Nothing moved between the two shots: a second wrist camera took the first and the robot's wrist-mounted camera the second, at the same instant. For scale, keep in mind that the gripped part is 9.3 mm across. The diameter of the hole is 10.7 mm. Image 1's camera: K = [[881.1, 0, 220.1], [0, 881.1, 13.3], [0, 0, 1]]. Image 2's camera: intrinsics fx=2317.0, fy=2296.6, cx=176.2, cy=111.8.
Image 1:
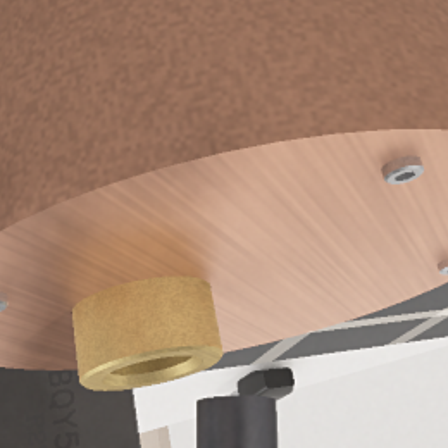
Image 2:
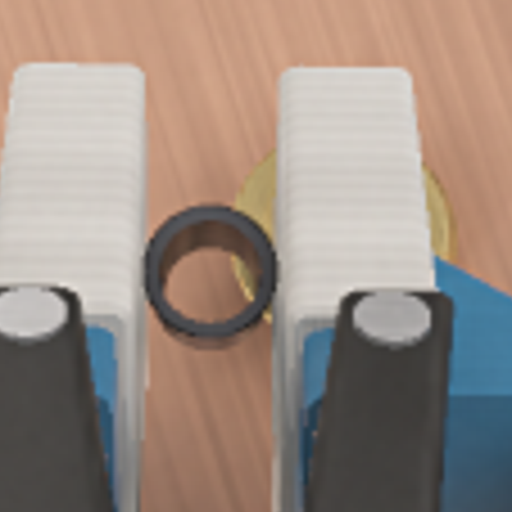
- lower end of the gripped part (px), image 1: x=236, y=400
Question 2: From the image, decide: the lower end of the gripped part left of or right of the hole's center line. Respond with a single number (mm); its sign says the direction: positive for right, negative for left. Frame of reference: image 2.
-9.3
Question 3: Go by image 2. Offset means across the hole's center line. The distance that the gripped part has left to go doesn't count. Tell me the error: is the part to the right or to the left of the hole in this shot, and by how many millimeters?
To the left, 9.3 millimeters
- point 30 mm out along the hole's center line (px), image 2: x=278, y=216
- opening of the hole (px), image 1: x=152, y=371
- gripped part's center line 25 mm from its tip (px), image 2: x=210, y=271
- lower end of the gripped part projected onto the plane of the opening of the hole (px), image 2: x=224, y=293
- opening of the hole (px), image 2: x=337, y=235
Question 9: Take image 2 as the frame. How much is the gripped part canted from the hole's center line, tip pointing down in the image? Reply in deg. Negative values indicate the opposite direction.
2.2
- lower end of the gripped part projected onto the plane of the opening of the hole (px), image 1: x=225, y=346
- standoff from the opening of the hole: 6.1 mm
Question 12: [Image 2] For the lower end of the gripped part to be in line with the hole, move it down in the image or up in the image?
up
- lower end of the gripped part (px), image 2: x=210, y=292
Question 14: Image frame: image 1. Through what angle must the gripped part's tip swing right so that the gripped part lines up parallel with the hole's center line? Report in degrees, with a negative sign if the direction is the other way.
-10.7
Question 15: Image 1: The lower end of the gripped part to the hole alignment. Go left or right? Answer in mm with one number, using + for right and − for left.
-9.2
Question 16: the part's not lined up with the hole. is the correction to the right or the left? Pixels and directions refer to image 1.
to the left
